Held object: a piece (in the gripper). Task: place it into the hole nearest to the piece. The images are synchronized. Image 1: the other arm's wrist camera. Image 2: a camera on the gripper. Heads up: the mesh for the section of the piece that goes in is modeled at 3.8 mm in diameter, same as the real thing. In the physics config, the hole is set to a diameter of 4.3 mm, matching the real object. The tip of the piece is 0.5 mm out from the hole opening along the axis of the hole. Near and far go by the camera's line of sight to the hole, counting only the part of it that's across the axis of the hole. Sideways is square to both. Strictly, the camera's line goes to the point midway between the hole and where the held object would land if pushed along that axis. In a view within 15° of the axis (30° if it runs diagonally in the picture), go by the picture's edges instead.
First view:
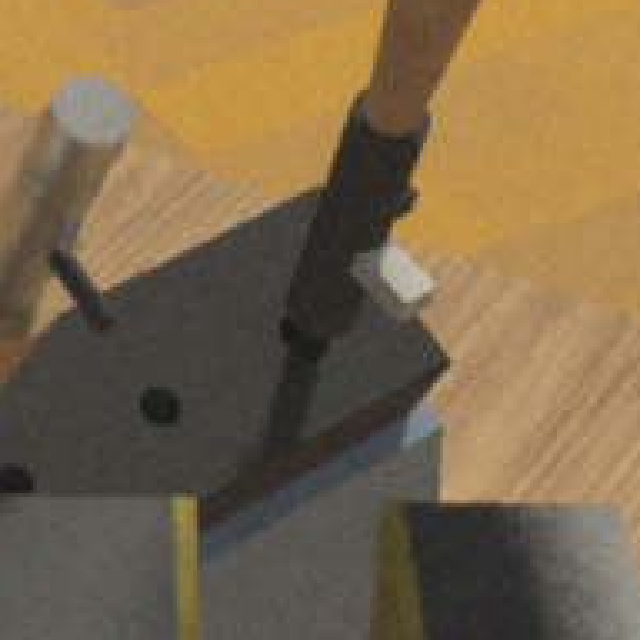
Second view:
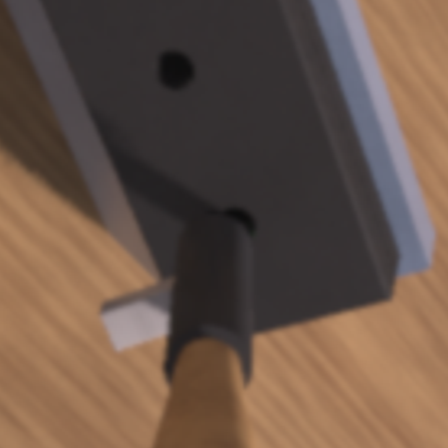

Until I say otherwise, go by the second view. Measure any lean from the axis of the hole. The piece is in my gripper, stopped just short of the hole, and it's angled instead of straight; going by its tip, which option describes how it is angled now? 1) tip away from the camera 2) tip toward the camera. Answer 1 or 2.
1
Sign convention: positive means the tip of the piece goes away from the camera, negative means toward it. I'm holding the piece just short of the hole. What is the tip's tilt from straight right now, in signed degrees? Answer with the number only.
8
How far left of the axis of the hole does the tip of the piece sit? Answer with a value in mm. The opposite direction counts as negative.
2
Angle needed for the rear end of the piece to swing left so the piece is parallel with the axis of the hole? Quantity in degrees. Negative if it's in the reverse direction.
8
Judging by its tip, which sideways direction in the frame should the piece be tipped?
Right
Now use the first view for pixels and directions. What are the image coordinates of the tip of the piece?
(306,349)
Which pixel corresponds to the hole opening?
(298,332)
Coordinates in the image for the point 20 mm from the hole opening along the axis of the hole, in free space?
(370,233)
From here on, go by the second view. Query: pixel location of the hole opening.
(236,225)
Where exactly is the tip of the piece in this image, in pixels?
(215,226)
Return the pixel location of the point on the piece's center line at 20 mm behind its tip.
(211,298)
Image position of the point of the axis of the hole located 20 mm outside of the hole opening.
(196,310)
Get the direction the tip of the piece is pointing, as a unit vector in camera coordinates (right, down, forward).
[-0.18, -0.35, 0.92]
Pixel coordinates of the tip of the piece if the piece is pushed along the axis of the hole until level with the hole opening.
(216,224)
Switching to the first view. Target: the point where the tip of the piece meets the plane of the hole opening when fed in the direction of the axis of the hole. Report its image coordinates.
(305,351)
